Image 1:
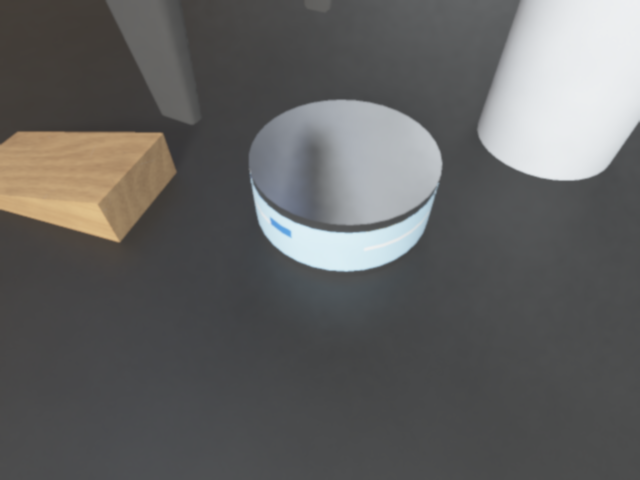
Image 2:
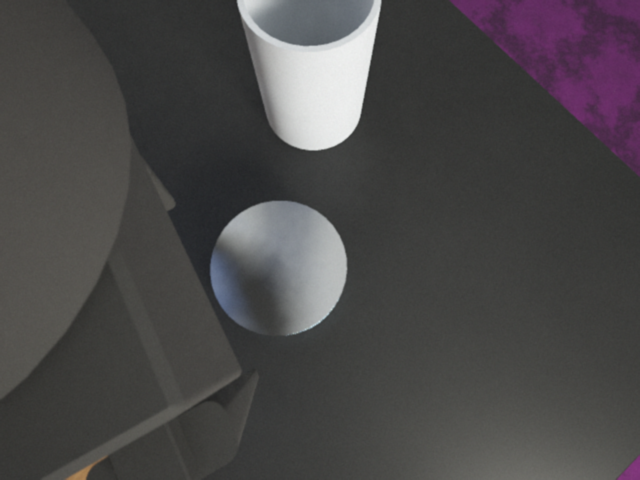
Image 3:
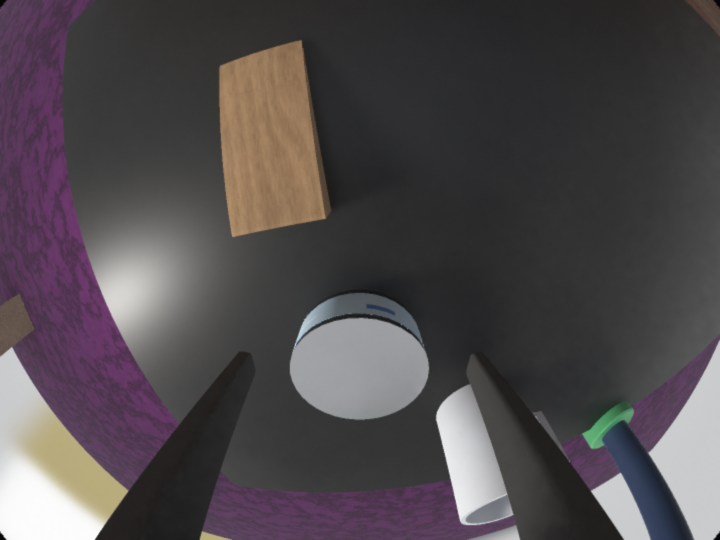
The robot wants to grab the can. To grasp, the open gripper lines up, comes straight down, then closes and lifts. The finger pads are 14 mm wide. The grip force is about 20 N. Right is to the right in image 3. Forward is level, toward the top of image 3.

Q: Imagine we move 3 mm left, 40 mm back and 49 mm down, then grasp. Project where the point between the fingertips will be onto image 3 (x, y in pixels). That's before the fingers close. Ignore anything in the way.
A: [356, 363]

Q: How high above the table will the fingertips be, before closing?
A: 22 mm

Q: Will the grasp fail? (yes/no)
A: no

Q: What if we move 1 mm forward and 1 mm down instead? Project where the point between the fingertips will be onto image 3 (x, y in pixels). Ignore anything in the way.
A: [360, 365]

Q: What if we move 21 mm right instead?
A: [409, 366]

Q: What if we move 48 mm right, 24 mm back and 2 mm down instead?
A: [458, 396]

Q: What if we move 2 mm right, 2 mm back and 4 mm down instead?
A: [366, 364]
